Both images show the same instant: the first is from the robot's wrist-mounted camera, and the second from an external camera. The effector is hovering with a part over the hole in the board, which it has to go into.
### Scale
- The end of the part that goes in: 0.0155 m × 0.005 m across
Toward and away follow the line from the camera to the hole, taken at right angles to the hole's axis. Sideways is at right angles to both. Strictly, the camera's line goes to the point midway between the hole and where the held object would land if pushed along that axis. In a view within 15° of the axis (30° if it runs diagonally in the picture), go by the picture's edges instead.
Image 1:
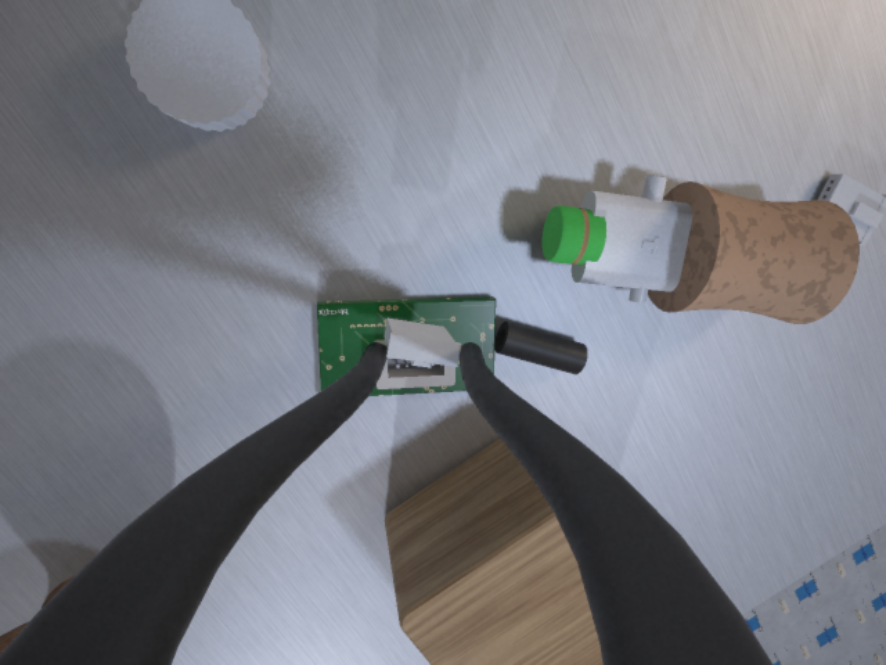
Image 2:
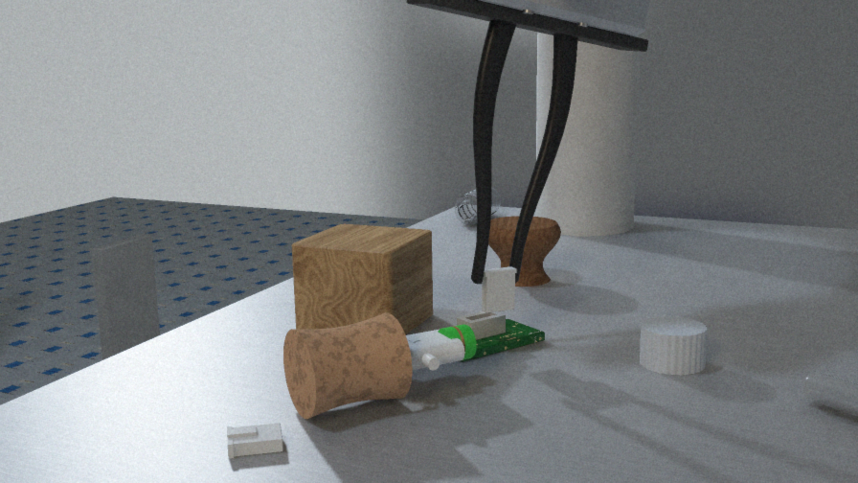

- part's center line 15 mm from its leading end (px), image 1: (421, 345)
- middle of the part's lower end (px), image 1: (414, 331)
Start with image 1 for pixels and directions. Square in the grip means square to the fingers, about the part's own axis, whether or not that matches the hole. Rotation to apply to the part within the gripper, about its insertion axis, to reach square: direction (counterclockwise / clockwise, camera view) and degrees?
counterclockwise, 11°
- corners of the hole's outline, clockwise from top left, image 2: (465, 317), (490, 312), (497, 314), (471, 320)
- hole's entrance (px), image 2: (481, 316)
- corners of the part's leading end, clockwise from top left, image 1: (387, 317), (443, 326), (440, 344), (384, 335)
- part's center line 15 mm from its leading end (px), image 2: (498, 280)
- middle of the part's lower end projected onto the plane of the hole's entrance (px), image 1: (411, 326)
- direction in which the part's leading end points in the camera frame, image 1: [-0.16, -0.23, 0.96]
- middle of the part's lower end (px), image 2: (498, 310)
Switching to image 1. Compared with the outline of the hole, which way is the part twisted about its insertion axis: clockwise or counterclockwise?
It's twisted clockwise.
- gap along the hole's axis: 5.7 mm
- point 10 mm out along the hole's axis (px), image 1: (421, 378)
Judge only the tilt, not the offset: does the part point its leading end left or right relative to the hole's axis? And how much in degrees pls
0°
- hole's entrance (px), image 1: (416, 367)
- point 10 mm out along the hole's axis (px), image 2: (481, 296)
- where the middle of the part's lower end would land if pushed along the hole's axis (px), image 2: (498, 321)
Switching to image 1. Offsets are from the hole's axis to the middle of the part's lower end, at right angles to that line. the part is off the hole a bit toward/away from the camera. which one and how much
toward, 11.3 mm
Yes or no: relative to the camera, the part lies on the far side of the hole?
No
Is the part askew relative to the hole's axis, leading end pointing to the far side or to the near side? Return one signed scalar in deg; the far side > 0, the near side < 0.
0
